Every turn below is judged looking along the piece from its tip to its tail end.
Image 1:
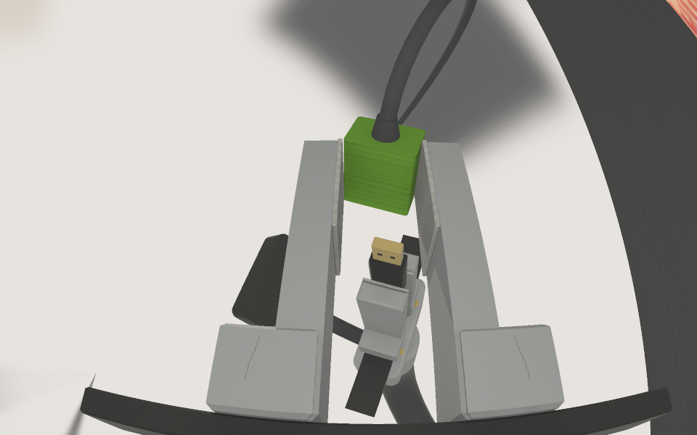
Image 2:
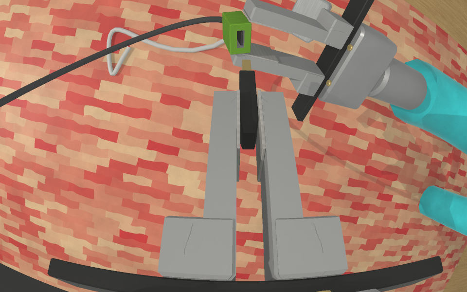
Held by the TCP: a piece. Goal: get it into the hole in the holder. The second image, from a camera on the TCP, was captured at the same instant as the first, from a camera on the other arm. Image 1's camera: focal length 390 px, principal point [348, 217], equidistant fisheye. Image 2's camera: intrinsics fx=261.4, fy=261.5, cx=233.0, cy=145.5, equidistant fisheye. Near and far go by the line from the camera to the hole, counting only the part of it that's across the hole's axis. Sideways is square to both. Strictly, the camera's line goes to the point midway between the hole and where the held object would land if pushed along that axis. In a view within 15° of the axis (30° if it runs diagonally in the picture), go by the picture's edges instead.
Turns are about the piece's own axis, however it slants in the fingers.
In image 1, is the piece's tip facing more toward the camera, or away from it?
Toward
